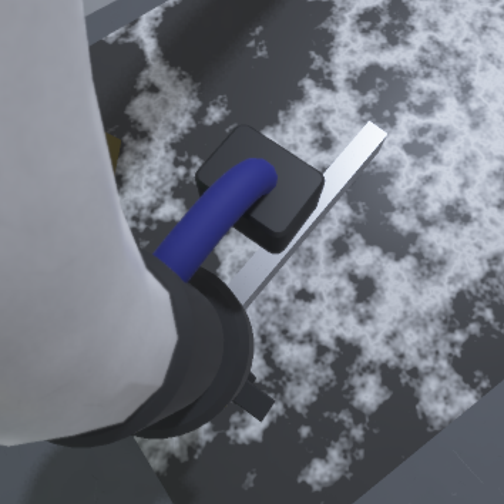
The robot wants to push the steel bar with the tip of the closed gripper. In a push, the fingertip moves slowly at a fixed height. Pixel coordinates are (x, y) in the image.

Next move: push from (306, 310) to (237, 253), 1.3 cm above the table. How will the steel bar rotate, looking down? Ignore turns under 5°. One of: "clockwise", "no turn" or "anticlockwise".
clockwise
